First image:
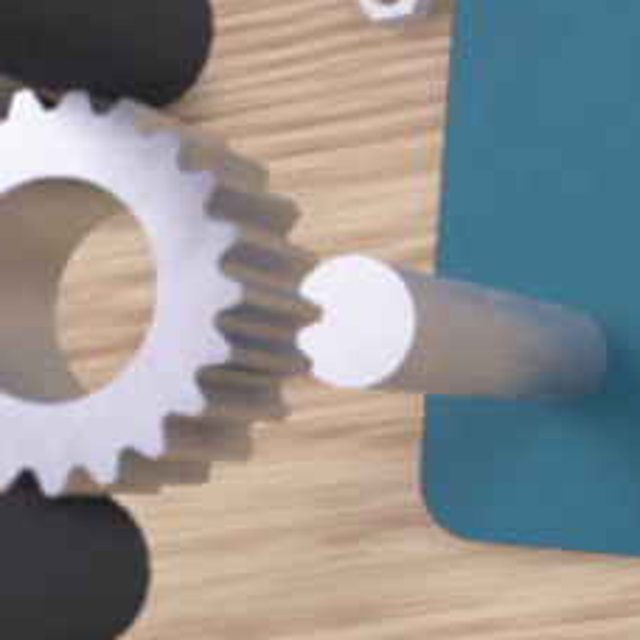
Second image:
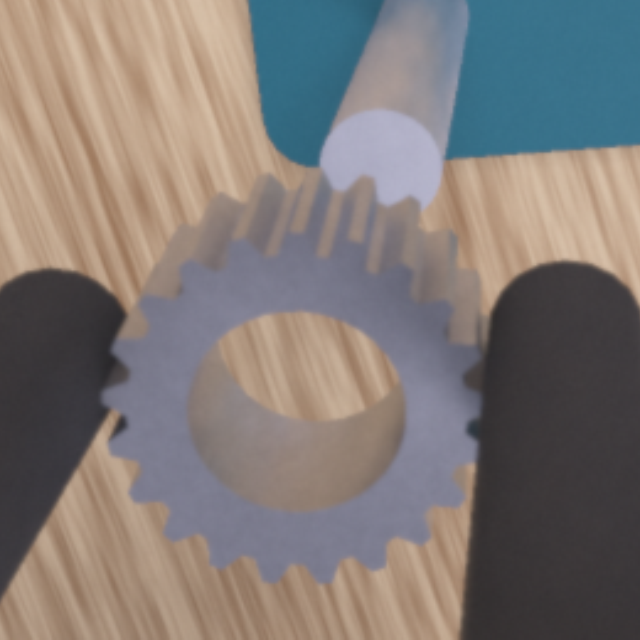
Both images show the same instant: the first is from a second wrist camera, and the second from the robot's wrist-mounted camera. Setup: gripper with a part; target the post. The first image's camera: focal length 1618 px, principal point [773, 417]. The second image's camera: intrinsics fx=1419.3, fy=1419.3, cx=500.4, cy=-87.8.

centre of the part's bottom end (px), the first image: [150, 309]
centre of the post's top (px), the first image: [352, 321]
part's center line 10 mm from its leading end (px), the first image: [71, 293]
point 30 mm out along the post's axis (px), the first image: [181, 294]
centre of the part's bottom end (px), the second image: [316, 331]
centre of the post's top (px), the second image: [380, 168]
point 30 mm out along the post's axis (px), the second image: [343, 296]
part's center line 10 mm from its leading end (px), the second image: [300, 396]
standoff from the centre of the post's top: 0.035 m
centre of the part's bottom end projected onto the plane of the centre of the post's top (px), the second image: [366, 174]
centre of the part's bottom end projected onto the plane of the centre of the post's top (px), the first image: [356, 338]
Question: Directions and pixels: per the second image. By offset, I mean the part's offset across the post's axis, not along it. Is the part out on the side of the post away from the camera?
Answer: Yes
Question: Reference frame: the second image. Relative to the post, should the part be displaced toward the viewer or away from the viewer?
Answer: Toward the viewer
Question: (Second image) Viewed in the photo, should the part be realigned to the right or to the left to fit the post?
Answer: Right
